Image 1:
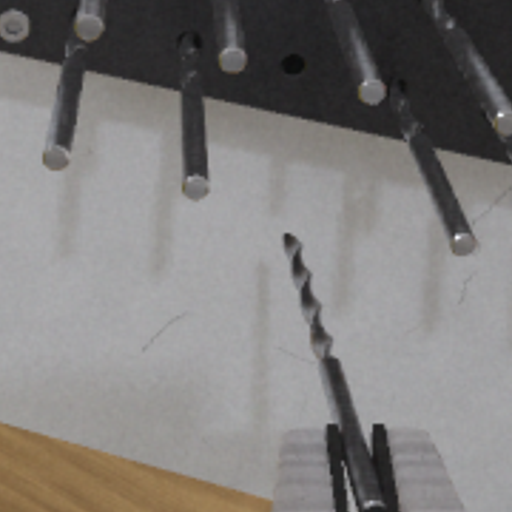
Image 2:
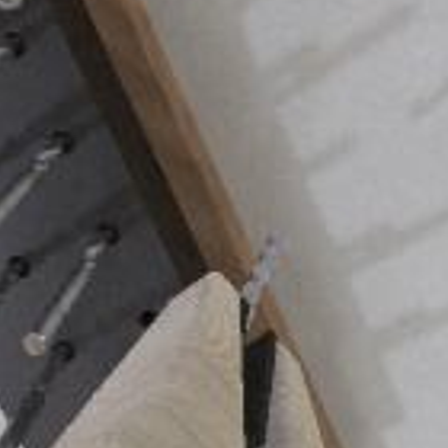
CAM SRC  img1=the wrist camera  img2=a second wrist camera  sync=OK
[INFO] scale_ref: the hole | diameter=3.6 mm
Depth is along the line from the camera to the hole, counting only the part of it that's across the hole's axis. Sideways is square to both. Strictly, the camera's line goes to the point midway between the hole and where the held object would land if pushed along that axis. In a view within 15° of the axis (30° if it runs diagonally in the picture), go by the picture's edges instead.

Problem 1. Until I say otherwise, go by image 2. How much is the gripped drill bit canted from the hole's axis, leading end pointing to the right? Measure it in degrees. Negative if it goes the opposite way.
4
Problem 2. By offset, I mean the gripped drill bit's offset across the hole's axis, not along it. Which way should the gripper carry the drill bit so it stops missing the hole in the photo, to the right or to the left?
It should carry it to the left.
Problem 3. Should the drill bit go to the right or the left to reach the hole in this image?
The left
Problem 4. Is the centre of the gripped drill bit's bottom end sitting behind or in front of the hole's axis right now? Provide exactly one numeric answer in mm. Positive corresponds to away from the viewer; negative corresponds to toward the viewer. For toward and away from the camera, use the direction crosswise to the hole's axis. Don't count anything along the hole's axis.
-25.3
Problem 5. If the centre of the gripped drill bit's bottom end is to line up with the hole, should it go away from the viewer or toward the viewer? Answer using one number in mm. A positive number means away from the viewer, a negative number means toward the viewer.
25.3
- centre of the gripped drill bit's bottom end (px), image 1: (291, 239)
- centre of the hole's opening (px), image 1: (293, 66)
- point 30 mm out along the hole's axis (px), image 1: (316, 158)
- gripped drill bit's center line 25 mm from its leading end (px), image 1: (319, 331)
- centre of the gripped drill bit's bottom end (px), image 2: (281, 236)
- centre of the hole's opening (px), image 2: (150, 321)
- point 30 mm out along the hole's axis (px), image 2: (112, 399)
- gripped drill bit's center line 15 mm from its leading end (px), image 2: (265, 266)
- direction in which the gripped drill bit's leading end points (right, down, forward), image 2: [0.11, -0.40, 0.91]
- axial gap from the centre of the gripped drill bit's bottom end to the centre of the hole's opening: 2.8 mm
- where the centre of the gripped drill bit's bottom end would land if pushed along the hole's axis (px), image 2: (283, 230)
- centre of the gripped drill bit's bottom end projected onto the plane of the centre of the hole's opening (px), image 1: (289, 229)
